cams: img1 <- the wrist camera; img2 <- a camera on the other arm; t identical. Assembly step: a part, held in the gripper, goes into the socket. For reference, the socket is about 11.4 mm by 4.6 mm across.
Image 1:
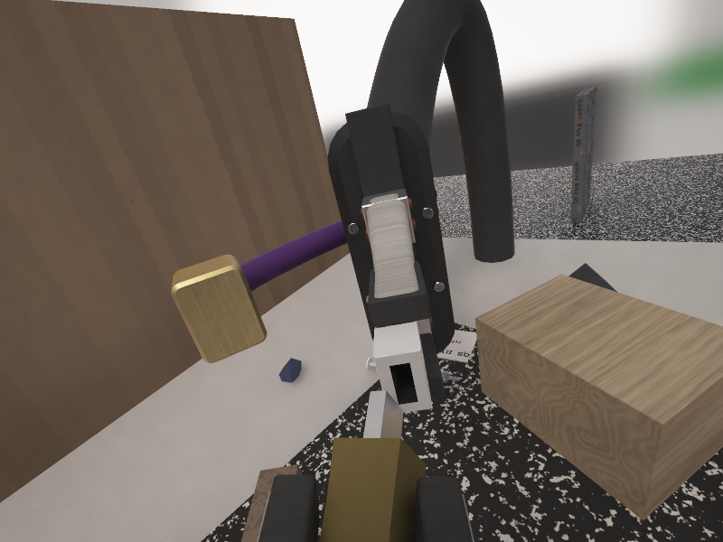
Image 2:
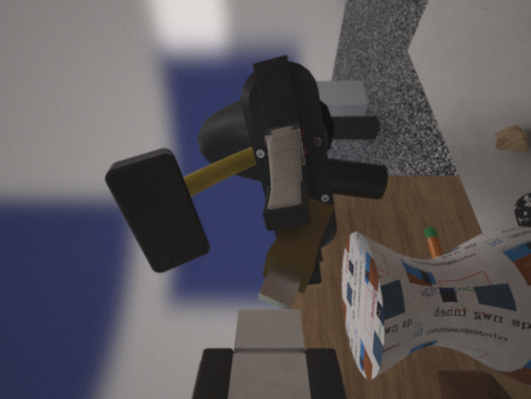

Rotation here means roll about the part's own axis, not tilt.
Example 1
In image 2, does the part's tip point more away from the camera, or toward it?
Toward
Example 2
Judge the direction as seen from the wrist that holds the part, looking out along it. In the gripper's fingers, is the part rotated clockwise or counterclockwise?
Counterclockwise
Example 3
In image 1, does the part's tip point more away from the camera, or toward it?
Away
